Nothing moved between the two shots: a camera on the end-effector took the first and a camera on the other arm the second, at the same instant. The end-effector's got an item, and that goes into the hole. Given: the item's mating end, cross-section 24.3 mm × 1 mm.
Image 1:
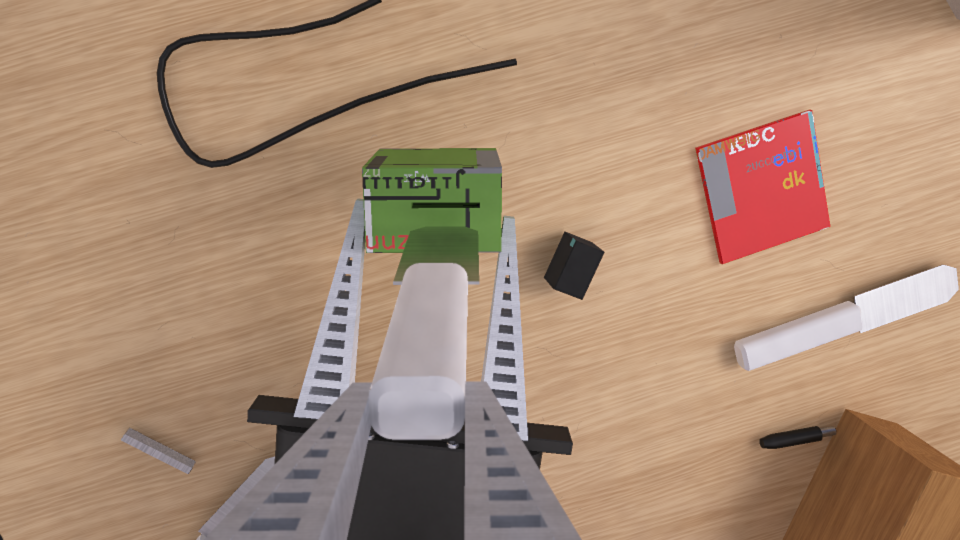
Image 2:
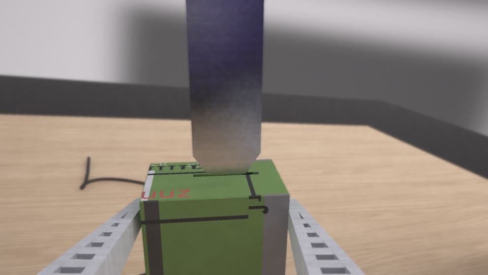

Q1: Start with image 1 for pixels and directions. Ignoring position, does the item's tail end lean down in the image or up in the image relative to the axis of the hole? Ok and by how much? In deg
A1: down, 0.8°
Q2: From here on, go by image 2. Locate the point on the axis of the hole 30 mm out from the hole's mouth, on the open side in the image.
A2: (226, 98)
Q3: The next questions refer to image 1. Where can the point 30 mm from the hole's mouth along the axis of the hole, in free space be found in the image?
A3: (443, 223)
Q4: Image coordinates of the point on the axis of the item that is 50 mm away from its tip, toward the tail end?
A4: (438, 267)
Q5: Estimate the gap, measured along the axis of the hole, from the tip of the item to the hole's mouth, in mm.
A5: 3.6 mm
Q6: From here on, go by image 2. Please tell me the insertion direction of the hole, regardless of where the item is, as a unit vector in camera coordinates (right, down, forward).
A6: [-0.01, 0.94, 0.33]
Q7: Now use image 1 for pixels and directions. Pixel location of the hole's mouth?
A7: (445, 205)
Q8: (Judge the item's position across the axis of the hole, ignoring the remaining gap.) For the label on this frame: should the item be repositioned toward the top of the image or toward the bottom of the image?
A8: Top
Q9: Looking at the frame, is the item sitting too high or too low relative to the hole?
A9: Too low
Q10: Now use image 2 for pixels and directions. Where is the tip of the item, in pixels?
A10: (227, 174)
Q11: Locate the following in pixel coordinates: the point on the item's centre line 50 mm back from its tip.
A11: (225, 31)
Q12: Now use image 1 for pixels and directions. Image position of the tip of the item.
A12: (445, 226)
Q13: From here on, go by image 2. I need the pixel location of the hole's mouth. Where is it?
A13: (226, 174)
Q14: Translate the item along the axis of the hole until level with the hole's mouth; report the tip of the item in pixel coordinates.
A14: (227, 182)
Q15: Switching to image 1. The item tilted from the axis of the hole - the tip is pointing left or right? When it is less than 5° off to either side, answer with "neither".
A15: neither
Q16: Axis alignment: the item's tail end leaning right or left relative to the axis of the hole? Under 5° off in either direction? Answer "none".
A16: none
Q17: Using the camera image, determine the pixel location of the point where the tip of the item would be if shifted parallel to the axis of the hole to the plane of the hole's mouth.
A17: (445, 224)
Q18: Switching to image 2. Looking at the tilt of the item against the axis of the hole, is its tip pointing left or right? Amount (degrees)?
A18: right, 0.5°
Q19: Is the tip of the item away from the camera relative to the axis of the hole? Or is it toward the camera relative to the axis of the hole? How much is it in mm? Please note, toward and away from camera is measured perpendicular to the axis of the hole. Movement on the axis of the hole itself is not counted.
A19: toward, 7.4 mm
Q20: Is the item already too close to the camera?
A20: Yes
